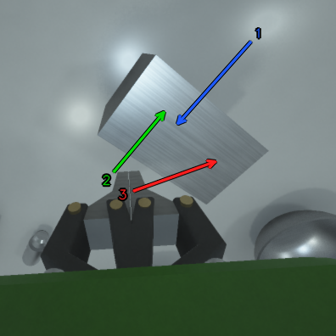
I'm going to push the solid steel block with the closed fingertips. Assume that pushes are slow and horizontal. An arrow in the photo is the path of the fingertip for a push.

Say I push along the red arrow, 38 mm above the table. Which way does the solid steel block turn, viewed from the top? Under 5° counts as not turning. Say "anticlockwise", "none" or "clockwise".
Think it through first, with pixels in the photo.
The push goes from (134, 190) to (215, 161).
In the photo, it goes mostly right.
The center of mass is at (172, 123).
The push's line passes below the center of mass.
Pushing right, below the center of mass, turns it counterclockwise.
Answer: anticlockwise
